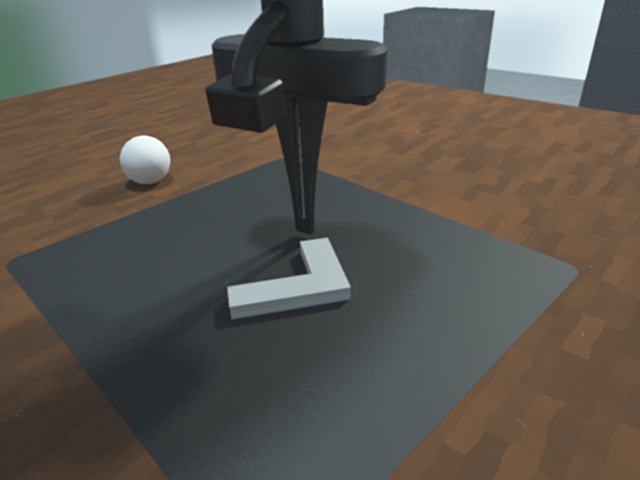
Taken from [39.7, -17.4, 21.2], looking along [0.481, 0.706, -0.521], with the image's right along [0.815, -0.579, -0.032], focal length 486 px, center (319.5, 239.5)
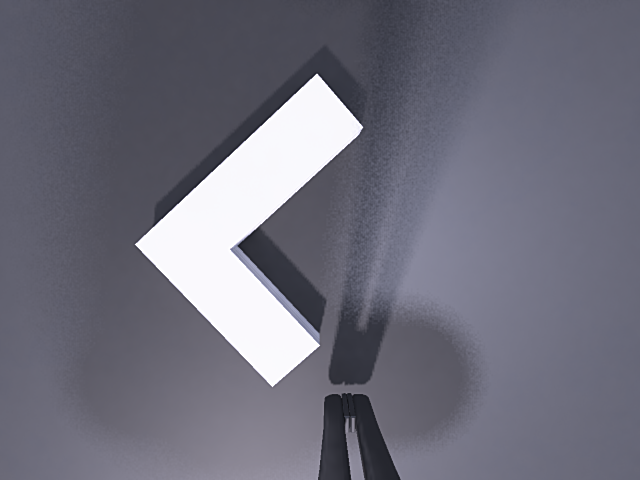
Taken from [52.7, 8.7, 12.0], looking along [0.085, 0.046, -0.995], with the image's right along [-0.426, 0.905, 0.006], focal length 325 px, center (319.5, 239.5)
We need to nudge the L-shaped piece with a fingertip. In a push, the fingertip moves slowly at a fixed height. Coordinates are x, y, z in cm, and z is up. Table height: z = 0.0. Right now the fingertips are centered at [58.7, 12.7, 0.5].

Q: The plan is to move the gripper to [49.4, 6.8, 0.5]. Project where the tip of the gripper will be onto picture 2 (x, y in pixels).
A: [309, 96]

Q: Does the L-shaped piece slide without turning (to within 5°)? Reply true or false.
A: false
